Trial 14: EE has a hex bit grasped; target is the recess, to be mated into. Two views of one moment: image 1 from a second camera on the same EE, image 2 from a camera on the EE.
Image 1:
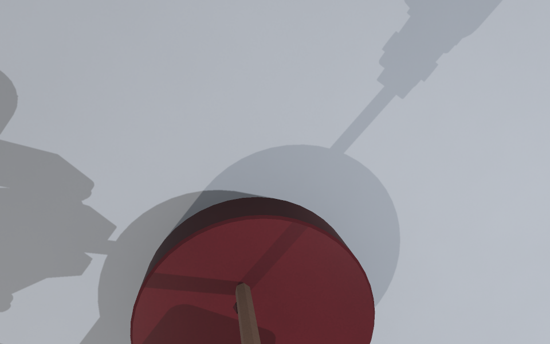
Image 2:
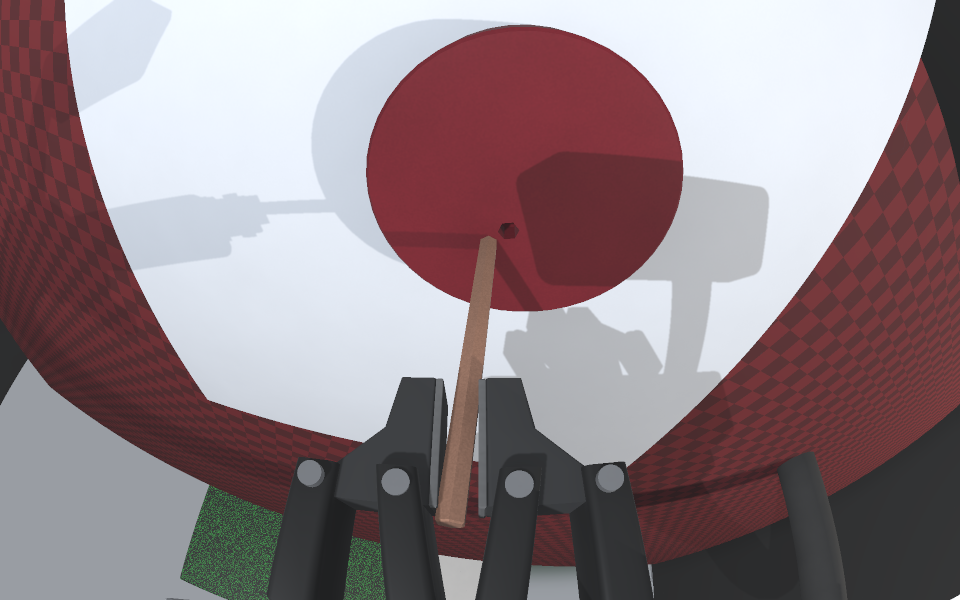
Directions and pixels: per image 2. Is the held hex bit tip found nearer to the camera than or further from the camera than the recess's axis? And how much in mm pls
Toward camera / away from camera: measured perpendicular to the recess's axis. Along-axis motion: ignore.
Further, 4.5 mm
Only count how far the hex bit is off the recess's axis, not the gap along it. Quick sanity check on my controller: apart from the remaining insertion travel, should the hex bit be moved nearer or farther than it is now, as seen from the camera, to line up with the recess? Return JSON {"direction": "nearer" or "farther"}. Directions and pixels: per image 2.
{"direction": "nearer"}
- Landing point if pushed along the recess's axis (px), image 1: [242, 289]
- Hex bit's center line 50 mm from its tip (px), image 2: [470, 378]
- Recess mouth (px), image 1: [241, 306]
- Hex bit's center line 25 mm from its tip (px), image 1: [249, 332]
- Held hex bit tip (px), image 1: [242, 289]
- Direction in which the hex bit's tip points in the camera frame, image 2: [0.09, -0.67, 0.73]
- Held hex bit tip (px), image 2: [488, 242]
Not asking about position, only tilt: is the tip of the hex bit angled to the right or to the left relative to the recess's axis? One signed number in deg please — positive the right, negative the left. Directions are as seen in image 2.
2
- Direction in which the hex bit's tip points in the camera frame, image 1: [-0.16, -0.22, 0.96]
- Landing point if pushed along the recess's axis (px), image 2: [488, 242]
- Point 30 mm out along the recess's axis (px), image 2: [507, 300]
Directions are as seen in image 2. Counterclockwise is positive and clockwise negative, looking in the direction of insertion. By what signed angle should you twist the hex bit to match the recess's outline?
-22°
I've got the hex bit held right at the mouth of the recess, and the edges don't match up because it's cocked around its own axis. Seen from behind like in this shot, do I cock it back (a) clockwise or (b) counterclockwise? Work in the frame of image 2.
a
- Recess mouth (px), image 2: [508, 231]
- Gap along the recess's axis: 0.2 mm
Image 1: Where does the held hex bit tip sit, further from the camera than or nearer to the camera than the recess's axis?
Nearer
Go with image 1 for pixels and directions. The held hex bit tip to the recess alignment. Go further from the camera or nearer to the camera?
Further
